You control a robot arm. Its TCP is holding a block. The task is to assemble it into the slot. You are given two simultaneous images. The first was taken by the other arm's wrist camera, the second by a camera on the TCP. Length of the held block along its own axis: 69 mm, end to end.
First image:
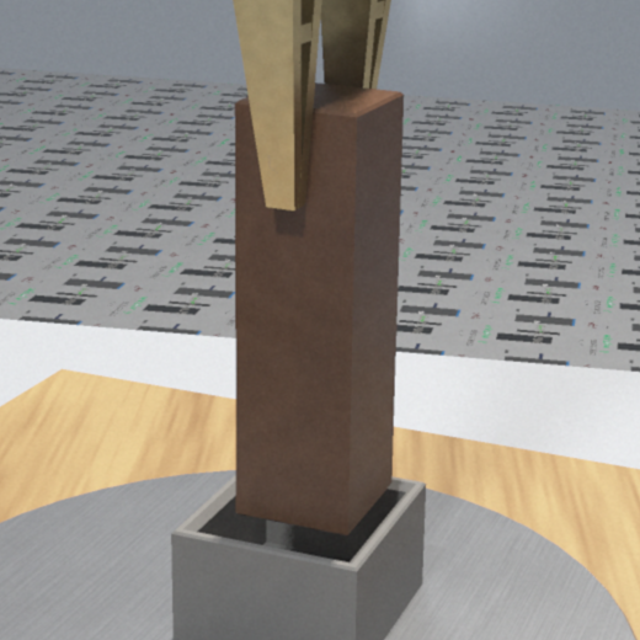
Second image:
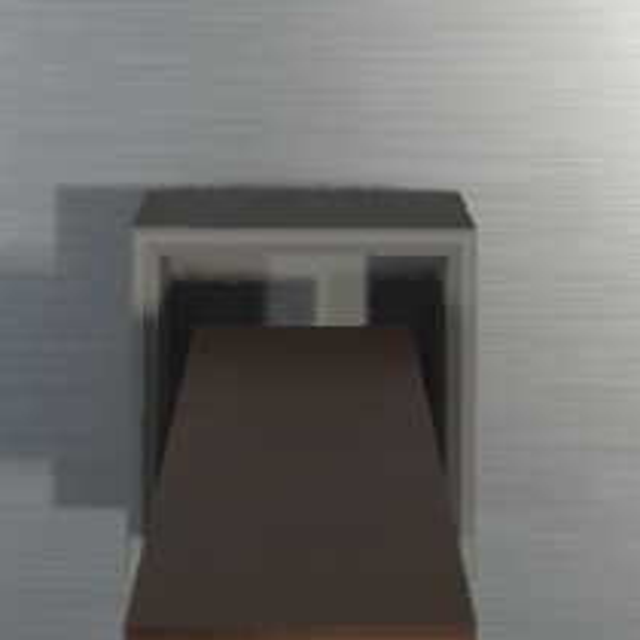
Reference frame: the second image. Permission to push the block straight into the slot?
Yes. It's lined up and straight, so slide it straight in.
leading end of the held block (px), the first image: (316, 499)
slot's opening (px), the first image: (304, 505)
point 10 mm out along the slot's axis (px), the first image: (304, 451)
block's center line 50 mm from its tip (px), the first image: (320, 215)
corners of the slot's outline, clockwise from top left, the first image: (193, 527), (266, 459), (406, 485), (347, 558)
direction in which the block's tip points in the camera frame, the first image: [-0.05, 0.96, 0.28]
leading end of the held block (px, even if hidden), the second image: (302, 433)
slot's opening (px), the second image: (302, 405)
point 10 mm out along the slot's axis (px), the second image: (302, 438)
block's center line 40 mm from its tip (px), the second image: (301, 604)
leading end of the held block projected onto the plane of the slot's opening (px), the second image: (302, 428)
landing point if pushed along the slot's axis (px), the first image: (315, 507)
